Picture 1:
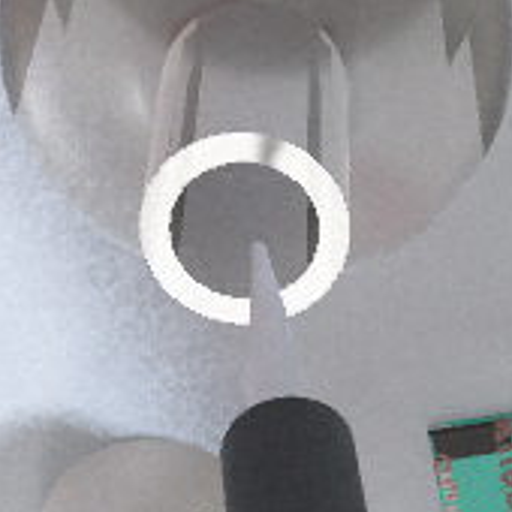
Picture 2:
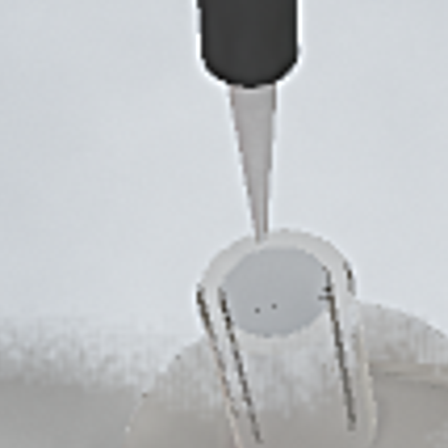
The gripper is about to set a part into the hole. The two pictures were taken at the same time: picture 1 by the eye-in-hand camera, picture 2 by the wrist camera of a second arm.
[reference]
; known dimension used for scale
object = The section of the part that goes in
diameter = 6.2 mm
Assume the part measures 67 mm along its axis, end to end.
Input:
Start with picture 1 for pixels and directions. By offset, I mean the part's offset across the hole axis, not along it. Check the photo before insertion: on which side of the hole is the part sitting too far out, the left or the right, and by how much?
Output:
The right, 1.3 mm

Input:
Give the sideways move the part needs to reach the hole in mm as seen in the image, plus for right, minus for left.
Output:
-1.3 mm

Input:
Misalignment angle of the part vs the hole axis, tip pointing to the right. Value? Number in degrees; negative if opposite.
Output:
-6

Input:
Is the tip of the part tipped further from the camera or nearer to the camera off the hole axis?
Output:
nearer

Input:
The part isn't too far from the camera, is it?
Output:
No, it isn't.

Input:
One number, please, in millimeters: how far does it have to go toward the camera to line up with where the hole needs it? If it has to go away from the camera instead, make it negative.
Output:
-2.4 mm
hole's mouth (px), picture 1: [244, 231]
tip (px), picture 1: [258, 246]
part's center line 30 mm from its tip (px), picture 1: [287, 449]
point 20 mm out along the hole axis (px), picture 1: [236, 345]
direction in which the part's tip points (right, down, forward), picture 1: [-0.10, -0.69, 0.71]
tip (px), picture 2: [261, 239]
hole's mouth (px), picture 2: [275, 291]
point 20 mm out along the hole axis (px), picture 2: [252, 186]
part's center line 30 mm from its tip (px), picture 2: [250, 56]
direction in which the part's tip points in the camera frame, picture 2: [-0.04, 0.61, 0.79]
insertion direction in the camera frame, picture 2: [0.06, 0.56, 0.83]
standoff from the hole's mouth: 7.0 mm
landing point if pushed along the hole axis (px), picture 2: [269, 274]
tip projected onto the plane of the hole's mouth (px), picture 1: [260, 209]
